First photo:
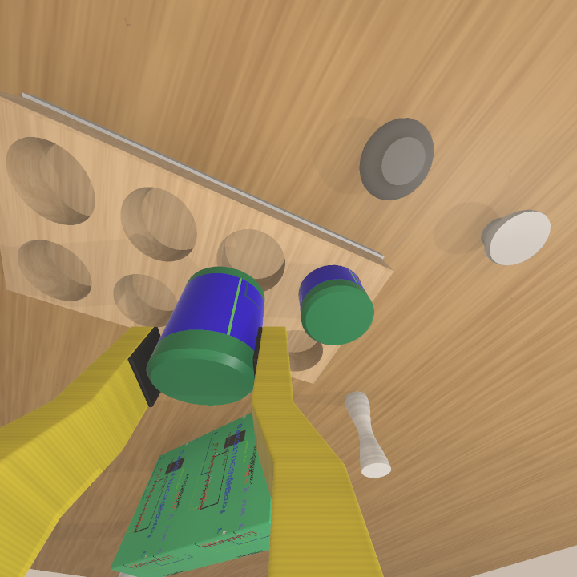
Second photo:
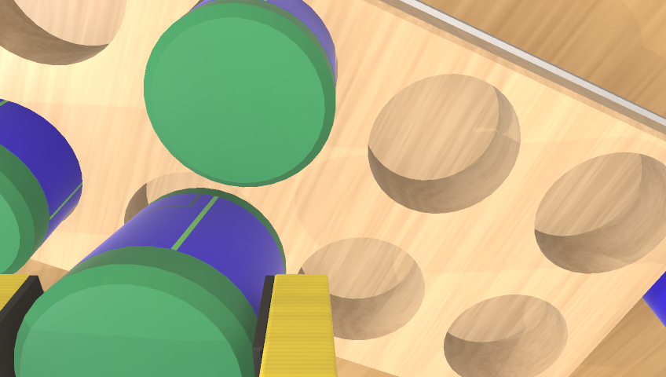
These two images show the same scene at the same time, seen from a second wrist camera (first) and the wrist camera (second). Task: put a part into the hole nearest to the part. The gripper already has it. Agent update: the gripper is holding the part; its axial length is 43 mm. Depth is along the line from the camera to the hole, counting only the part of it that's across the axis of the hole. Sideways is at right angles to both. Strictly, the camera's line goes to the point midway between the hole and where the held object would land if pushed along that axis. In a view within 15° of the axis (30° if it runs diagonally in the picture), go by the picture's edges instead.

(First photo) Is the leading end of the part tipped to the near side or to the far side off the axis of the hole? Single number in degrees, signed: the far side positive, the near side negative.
-11
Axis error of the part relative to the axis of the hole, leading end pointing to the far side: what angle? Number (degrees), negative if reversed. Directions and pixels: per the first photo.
-11
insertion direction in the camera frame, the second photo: [0.00, -0.47, 0.88]
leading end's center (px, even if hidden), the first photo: (227, 294)
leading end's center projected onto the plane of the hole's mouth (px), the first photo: (236, 275)
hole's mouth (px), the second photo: (194, 234)
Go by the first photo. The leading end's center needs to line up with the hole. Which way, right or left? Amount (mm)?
4.8 mm right
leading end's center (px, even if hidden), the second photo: (206, 262)
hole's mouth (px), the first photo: (251, 263)
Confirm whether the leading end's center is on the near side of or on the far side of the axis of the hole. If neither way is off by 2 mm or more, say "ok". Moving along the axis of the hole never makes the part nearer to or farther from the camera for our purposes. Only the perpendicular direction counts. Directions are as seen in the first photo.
far side
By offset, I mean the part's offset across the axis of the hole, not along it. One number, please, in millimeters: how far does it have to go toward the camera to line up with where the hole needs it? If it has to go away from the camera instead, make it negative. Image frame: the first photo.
+9.9 mm
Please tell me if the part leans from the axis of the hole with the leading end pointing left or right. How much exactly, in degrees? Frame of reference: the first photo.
6° left
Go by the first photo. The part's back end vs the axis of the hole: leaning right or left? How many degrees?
6° right
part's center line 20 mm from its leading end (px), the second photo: (179, 306)
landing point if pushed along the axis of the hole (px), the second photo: (224, 211)
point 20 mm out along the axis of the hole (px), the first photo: (244, 280)
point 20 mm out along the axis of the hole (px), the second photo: (174, 282)
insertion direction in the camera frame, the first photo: [0.00, -0.47, 0.88]
